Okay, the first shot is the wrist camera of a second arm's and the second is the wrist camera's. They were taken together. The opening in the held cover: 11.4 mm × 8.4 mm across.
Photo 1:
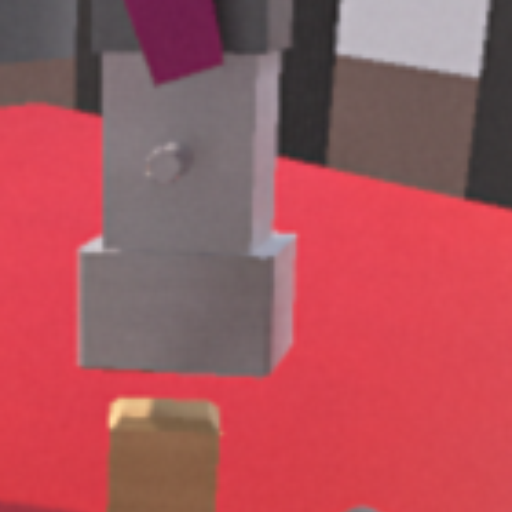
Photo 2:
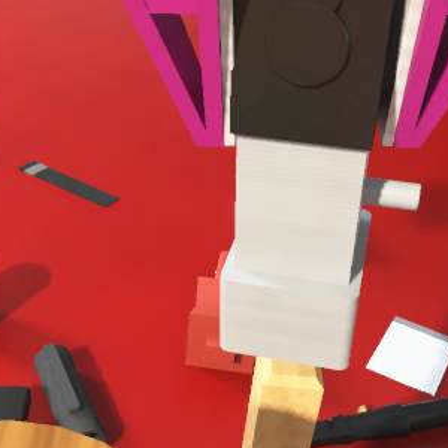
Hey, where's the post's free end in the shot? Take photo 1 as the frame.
[165, 408]
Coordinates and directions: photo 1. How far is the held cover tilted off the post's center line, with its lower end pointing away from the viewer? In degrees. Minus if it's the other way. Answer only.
-5.0
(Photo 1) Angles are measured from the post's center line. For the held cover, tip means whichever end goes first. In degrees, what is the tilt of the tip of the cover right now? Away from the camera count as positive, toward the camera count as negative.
-5.0°
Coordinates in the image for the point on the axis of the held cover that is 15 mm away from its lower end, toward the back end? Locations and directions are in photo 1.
[190, 200]
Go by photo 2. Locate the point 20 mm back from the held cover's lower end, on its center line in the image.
[305, 178]
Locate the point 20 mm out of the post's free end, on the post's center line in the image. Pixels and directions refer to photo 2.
[317, 223]
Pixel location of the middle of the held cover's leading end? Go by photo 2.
[294, 312]
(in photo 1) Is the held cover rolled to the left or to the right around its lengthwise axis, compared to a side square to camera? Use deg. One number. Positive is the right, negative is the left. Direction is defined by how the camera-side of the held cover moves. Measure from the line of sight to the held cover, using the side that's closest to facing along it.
-11.1
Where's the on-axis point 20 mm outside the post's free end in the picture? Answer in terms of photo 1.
[175, 204]
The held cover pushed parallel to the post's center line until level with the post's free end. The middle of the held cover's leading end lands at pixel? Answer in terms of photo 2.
[288, 342]
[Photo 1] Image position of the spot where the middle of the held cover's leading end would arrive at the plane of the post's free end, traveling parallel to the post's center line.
[184, 407]
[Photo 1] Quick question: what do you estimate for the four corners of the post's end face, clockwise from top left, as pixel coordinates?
[122, 397], [208, 400], [209, 418], [121, 415]
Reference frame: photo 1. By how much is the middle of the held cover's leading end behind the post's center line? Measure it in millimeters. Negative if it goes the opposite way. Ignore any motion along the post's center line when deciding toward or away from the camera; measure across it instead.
+0.4
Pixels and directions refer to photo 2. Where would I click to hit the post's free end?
[292, 352]
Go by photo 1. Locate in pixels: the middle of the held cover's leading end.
[187, 357]
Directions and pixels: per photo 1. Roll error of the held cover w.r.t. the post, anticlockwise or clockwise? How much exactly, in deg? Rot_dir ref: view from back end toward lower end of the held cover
12.3° clockwise
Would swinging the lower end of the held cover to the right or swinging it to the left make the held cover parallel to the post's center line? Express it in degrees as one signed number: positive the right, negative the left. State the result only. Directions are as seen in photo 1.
-2.0
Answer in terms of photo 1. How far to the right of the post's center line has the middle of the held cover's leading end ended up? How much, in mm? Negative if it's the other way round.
+1.9
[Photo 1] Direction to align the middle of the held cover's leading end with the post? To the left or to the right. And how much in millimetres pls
1.9 mm left
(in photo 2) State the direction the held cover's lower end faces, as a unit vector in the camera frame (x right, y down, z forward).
[-0.03, 0.79, 0.61]
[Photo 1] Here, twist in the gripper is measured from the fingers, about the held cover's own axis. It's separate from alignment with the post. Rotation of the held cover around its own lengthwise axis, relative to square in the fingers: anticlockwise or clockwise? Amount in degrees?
11.8° clockwise
